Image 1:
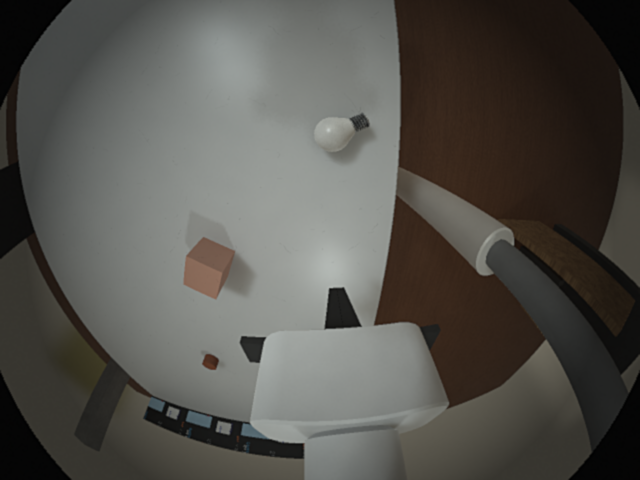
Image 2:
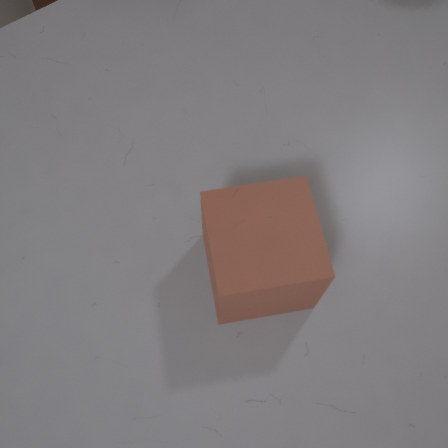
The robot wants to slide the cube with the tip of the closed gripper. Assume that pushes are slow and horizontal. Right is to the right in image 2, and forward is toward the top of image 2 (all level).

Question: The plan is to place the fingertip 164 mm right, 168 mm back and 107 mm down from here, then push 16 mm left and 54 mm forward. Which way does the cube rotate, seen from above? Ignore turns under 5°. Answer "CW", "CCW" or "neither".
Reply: CCW
